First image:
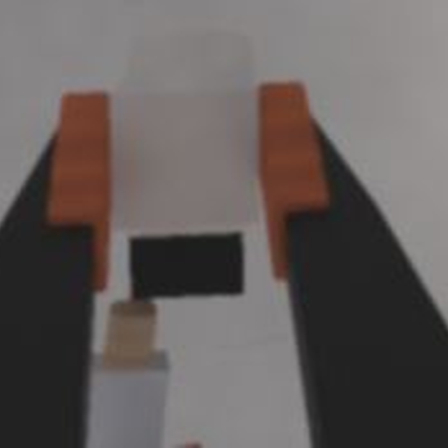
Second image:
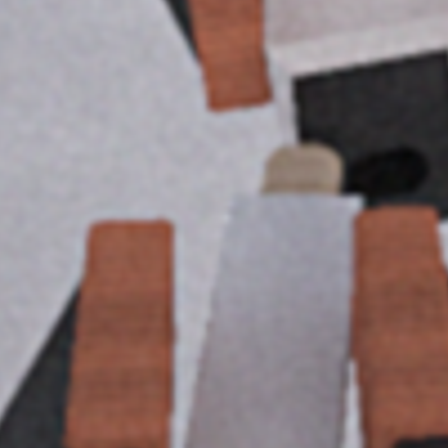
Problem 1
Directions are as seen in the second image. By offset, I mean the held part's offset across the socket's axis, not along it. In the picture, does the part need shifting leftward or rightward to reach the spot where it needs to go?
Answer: It needs shifting rightward.
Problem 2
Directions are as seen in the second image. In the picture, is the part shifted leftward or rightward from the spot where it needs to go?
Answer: It's shifted leftward.
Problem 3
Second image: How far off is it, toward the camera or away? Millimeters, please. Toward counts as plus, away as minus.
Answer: +2.5 mm
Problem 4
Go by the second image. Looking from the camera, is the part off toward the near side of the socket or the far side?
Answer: Near side
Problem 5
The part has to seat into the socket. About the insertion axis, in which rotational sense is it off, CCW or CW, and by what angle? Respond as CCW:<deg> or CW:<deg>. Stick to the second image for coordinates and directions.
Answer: CW:9
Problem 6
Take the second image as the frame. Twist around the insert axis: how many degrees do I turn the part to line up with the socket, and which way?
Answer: 9°, counterclockwise
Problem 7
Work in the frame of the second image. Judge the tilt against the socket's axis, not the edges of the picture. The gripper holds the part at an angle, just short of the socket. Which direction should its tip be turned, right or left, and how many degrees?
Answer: Left, 7 degrees
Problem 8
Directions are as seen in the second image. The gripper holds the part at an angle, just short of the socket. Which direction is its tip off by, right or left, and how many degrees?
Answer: Right, 7 degrees
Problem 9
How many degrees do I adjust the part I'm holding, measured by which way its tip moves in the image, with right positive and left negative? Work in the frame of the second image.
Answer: -7°
